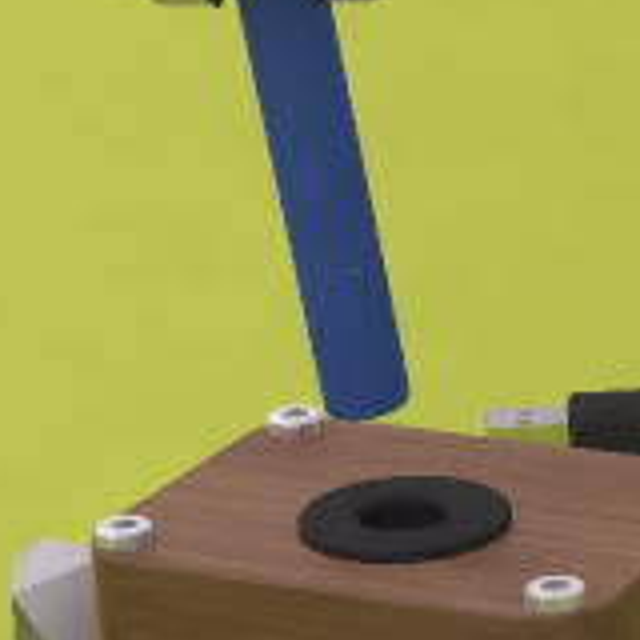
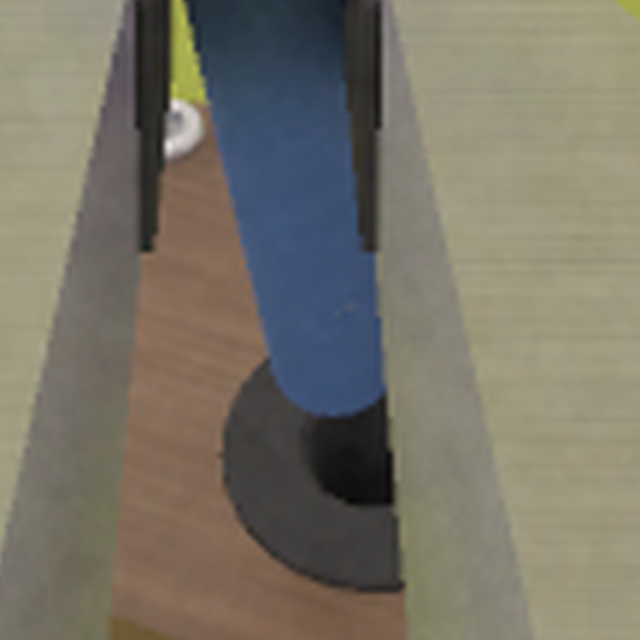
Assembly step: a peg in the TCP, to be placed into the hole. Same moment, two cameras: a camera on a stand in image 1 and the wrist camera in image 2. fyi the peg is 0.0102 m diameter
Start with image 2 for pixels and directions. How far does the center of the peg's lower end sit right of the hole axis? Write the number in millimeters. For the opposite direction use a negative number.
-3.3
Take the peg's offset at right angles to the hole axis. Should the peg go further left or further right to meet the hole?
right
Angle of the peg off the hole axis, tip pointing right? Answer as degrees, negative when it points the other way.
+5
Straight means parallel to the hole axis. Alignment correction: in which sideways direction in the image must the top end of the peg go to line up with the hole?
Right
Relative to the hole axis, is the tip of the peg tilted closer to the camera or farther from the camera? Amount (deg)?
10° farther
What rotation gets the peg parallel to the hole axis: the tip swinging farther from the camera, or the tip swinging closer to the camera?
closer
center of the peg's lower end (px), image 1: [367, 399]
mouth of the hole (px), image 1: [404, 511]
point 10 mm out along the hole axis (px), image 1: [398, 430]
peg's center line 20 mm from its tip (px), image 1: [335, 245]
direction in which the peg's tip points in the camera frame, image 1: [0.19, 0.88, 0.43]
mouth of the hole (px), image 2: [371, 446]
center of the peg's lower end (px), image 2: [334, 355]
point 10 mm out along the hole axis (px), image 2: [375, 380]
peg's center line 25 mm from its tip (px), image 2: [307, 215]
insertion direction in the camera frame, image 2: [0.00, 0.69, 0.73]
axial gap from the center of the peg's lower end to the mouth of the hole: 14.0 mm
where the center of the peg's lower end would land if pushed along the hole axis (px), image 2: [331, 448]
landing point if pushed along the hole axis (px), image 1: [375, 512]
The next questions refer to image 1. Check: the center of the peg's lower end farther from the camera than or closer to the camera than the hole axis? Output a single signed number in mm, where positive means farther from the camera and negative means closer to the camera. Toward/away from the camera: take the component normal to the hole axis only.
+0.3
